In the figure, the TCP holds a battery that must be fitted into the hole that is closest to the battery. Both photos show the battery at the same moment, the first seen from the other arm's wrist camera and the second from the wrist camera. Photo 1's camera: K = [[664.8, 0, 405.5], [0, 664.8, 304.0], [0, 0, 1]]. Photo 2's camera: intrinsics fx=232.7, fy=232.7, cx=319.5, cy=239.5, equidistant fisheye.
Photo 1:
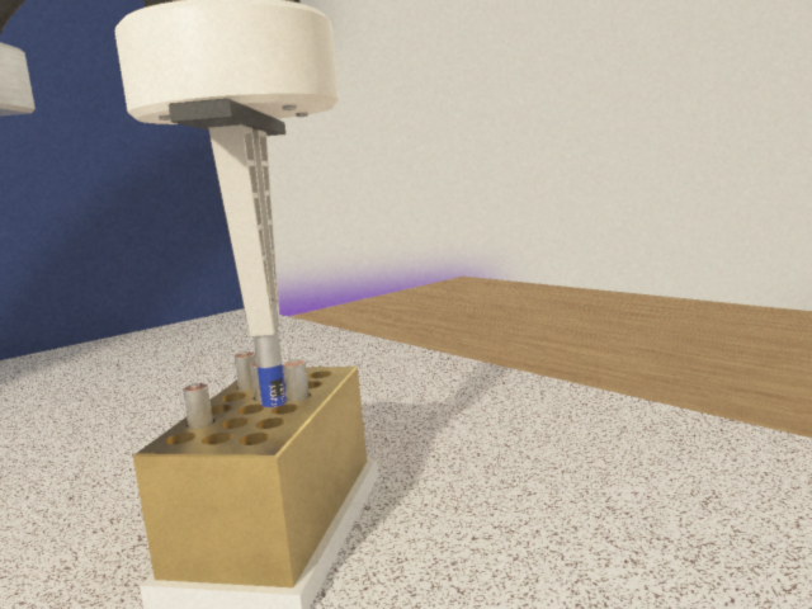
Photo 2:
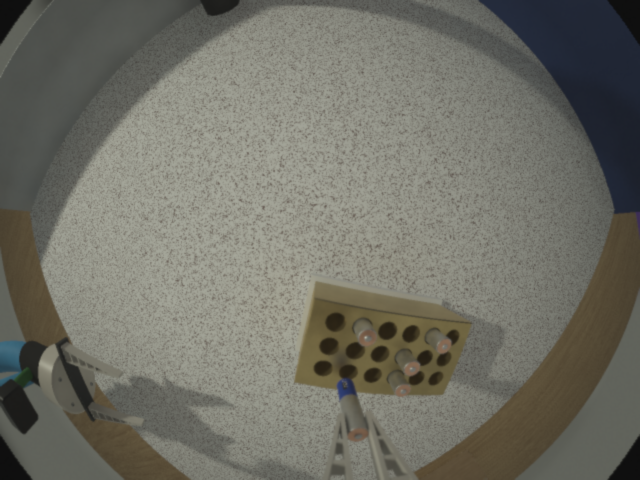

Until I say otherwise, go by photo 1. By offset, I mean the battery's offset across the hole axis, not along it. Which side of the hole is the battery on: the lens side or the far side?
the lens side
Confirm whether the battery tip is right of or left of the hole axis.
right
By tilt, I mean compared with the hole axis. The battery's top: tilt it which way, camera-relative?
Toward the camera.
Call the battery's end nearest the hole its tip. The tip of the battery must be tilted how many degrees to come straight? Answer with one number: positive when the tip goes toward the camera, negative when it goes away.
-2°
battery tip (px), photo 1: (274, 403)
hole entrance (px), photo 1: (270, 423)
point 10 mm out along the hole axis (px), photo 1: (267, 400)
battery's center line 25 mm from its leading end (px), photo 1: (267, 346)
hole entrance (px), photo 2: (348, 372)
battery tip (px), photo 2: (345, 384)
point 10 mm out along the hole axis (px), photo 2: (350, 380)
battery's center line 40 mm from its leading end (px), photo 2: (356, 429)
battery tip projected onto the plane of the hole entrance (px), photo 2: (343, 376)
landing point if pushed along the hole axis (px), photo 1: (277, 425)
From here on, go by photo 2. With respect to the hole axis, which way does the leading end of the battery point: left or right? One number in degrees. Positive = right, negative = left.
-2
